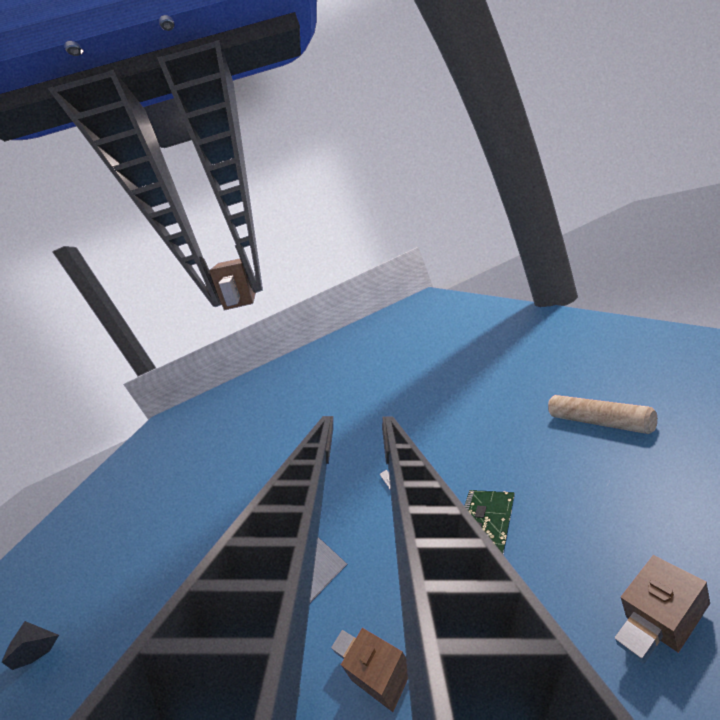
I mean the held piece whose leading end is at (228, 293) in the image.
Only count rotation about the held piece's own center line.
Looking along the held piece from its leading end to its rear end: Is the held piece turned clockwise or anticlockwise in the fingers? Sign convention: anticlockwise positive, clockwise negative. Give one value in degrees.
-6.8

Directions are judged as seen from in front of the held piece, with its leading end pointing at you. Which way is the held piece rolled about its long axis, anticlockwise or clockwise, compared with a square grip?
Clockwise
